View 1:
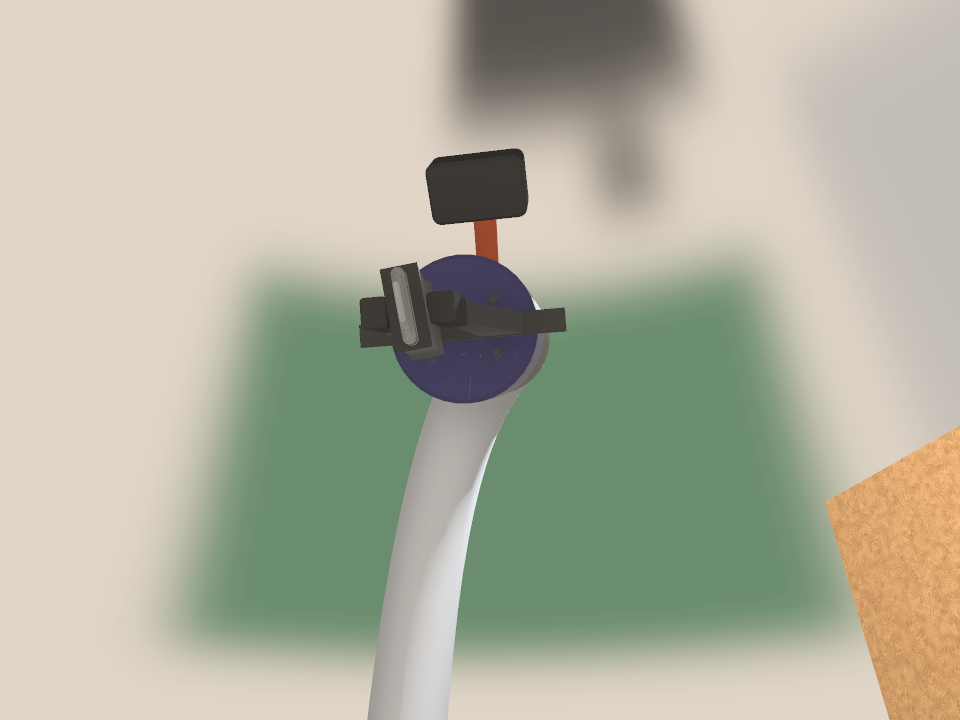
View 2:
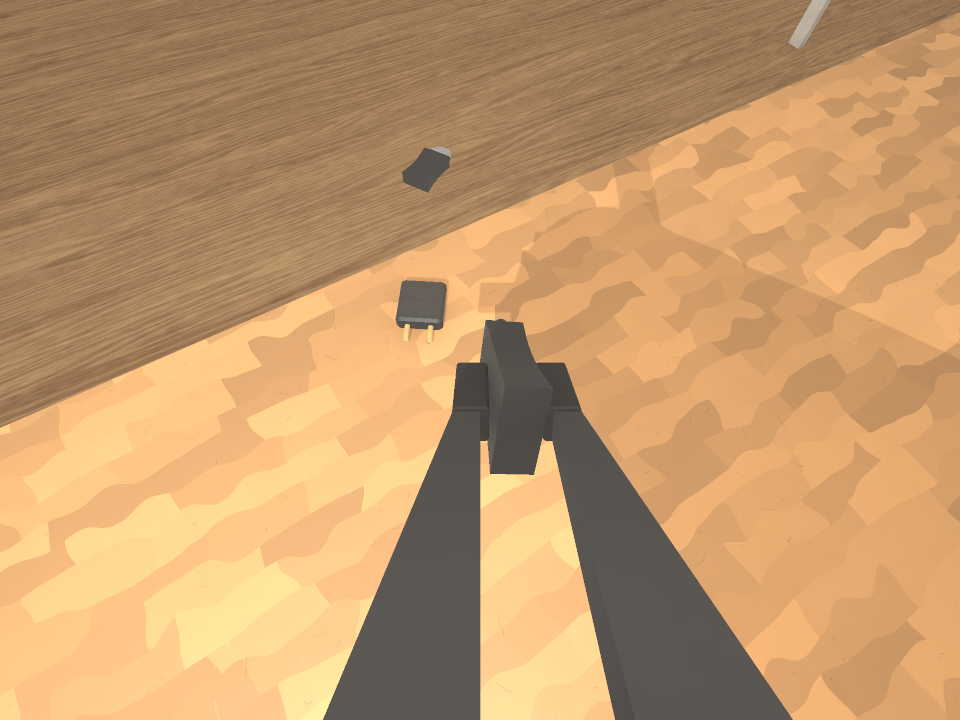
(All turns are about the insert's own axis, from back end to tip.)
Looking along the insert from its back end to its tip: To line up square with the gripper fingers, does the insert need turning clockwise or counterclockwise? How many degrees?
7 degrees counterclockwise
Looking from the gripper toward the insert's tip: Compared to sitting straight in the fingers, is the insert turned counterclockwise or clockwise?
clockwise
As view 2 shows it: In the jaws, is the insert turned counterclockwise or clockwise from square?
clockwise
